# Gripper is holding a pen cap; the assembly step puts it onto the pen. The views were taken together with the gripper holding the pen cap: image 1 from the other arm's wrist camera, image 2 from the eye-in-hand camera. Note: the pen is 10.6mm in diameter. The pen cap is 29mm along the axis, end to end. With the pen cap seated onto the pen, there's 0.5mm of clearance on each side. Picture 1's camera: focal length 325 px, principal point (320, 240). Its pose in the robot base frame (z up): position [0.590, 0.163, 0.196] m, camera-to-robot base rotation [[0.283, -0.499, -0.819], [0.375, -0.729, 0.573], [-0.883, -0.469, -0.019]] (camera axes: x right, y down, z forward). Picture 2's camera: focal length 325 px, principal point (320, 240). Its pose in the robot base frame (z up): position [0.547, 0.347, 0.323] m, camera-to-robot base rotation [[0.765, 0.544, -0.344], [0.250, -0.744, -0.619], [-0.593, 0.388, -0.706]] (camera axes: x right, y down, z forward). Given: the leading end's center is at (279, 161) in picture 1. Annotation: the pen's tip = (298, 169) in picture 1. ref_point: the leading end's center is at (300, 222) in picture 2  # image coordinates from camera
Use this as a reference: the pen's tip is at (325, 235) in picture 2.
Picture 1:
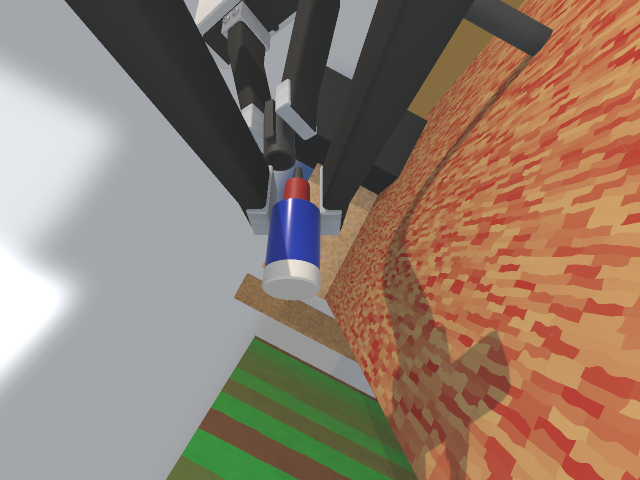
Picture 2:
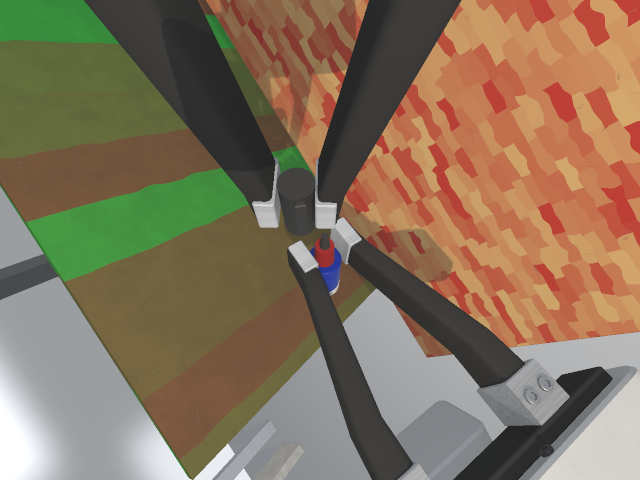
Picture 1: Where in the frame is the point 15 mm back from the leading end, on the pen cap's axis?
(279, 135)
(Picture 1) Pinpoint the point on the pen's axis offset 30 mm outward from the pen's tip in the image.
(301, 120)
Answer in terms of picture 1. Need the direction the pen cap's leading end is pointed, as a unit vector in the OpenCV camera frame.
[0.07, 0.90, -0.43]
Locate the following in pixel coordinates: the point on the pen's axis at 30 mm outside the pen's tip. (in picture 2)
(326, 192)
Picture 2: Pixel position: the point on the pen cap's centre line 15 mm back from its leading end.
(298, 203)
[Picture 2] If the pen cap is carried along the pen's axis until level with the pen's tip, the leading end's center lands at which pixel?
(301, 235)
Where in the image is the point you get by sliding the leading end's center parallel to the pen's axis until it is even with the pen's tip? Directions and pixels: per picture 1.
(277, 179)
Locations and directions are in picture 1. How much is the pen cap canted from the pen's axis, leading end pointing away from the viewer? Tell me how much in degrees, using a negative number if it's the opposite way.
5
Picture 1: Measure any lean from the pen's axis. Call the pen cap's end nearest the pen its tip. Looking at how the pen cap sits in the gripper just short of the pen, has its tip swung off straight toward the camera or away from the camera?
Its tip has swung 5° away from the camera.
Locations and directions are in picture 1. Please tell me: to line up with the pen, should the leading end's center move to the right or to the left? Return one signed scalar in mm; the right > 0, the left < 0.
8.0
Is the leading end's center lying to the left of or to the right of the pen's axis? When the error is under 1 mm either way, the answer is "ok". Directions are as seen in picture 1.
Left
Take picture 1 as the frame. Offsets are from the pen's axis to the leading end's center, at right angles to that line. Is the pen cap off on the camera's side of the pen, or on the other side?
the other side
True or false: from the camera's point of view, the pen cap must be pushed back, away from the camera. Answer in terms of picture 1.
False
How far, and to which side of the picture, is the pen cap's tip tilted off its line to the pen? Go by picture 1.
5° to the right
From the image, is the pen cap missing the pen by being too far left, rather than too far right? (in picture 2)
Yes
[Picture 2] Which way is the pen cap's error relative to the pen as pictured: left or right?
Left
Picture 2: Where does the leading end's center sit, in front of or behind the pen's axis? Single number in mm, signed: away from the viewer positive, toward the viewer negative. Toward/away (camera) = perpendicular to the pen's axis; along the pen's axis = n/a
0.5
